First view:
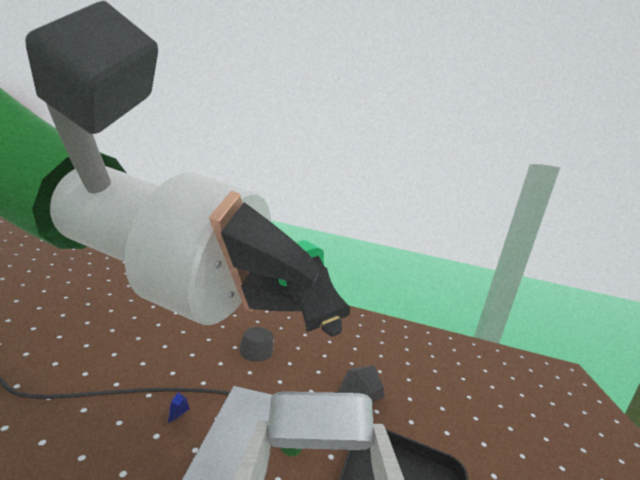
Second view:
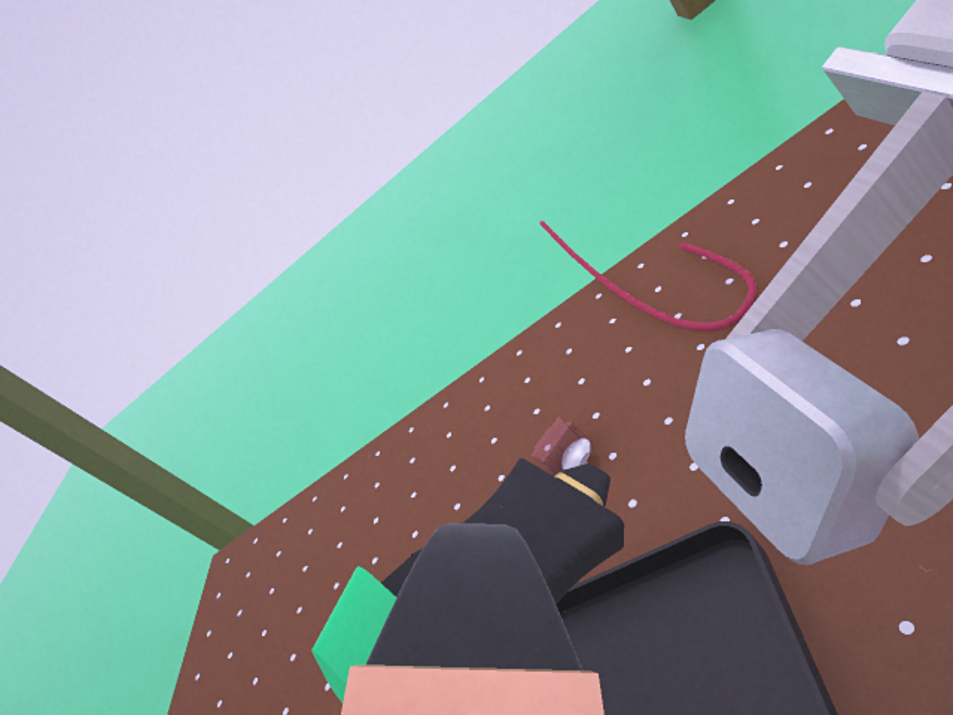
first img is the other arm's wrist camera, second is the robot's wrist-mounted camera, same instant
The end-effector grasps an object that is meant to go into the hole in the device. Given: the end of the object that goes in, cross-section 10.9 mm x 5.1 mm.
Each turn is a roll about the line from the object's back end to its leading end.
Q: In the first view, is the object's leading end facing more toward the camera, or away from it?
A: Toward

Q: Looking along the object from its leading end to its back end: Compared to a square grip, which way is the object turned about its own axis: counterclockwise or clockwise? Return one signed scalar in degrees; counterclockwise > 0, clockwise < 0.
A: -2
